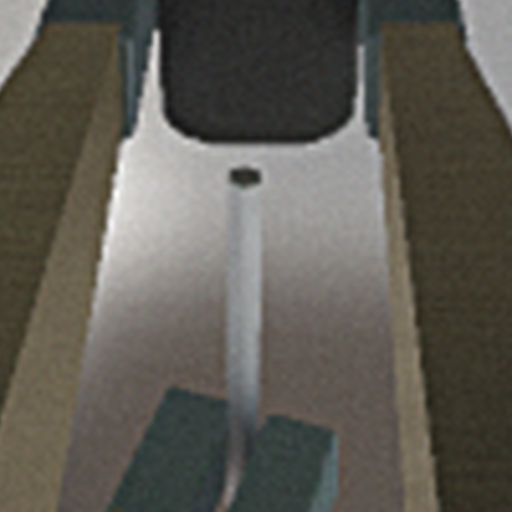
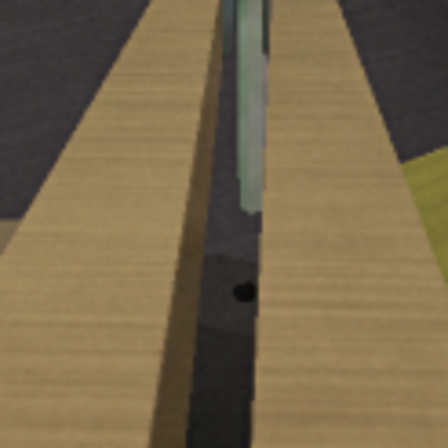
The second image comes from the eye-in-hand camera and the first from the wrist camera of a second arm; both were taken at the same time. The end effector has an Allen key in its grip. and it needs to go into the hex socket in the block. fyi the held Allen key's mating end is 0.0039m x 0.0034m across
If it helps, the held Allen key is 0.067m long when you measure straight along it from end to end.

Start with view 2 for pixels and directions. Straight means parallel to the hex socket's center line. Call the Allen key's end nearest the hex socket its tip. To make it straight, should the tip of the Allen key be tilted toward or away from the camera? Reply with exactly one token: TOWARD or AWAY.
TOWARD
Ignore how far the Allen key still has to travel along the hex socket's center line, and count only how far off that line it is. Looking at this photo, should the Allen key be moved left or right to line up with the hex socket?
It should be moved left.
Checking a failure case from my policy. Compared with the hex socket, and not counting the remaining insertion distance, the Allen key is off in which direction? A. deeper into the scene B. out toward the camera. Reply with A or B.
A
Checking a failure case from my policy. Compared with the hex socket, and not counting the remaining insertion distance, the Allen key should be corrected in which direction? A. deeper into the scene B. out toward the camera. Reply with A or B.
B
